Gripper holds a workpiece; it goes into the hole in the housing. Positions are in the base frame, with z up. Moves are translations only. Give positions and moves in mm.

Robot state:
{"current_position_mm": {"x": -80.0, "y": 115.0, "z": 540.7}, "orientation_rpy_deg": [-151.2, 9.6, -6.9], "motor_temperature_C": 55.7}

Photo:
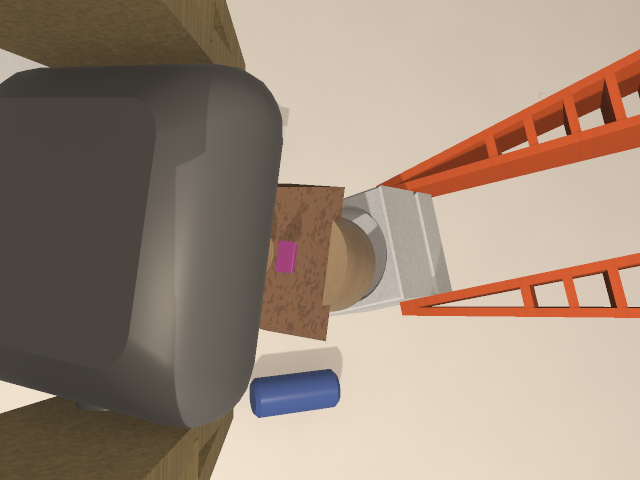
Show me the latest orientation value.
[-151.2, 9.6, -6.9]
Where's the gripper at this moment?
{"x": -80.0, "y": 115.0, "z": 540.7}
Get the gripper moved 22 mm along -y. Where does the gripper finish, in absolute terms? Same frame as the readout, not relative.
{"x": -80.0, "y": 93.0, "z": 540.7}
